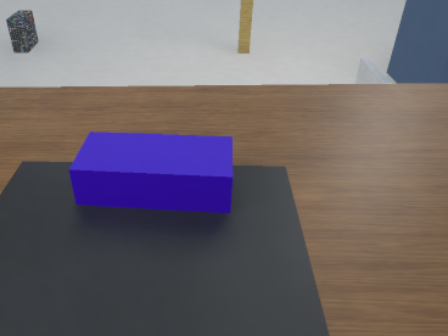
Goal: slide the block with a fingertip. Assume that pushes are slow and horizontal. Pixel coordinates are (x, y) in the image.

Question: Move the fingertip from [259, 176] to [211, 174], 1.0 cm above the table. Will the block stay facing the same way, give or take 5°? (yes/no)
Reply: yes
